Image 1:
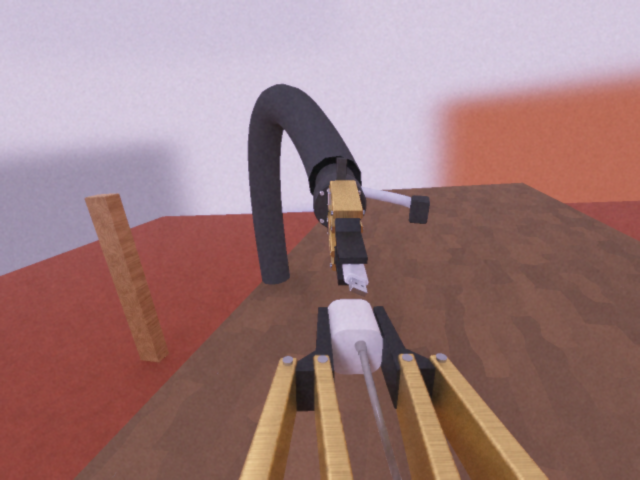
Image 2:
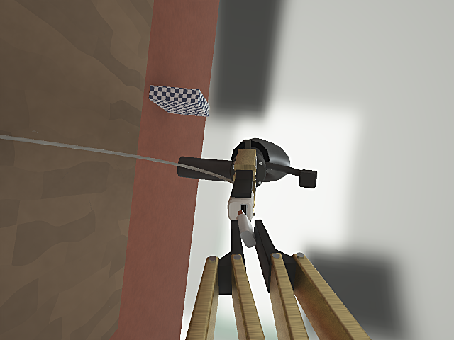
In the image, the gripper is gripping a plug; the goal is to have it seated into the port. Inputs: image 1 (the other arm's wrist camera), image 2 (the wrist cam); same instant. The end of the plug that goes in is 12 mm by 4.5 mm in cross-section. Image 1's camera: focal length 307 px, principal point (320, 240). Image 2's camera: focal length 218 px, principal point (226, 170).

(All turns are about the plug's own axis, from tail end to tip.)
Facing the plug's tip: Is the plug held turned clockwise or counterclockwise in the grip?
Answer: Clockwise
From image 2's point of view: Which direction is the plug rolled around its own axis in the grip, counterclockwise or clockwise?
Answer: Counterclockwise
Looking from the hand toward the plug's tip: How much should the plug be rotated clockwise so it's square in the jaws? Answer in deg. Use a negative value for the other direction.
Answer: 28
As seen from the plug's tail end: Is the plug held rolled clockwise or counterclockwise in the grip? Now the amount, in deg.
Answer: Counterclockwise, 28°
